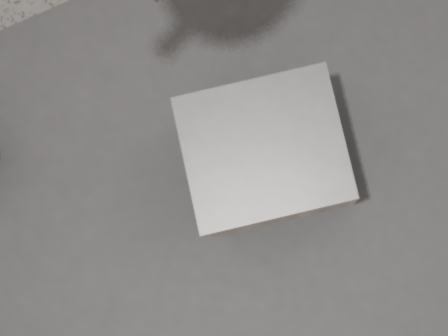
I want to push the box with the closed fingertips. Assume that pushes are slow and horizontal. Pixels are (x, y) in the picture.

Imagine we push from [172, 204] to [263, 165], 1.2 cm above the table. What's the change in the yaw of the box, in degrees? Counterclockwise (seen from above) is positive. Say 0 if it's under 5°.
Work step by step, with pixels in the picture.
In the picture, it goes mostly right.
The center of mass is at [268, 155]. Projected to the push's height, it's at [271, 160].
The push's line passes through the center of mass.
Pushing right, through the center of mass, slides it with almost no turn.
Answer: 0
